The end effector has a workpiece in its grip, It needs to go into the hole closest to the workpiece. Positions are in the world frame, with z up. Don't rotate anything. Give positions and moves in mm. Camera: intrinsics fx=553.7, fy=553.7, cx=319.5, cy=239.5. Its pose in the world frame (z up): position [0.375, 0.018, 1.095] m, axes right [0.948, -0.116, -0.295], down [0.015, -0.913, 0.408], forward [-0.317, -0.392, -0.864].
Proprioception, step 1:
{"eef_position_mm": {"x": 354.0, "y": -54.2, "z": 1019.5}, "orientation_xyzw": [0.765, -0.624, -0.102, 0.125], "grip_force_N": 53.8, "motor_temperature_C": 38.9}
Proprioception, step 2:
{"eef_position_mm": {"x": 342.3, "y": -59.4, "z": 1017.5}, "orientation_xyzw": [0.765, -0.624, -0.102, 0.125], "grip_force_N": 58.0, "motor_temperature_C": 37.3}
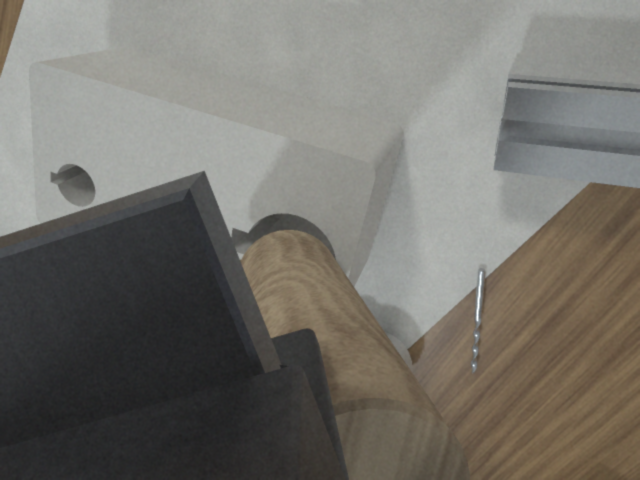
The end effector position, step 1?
{"x": 354.0, "y": -54.2, "z": 1019.5}
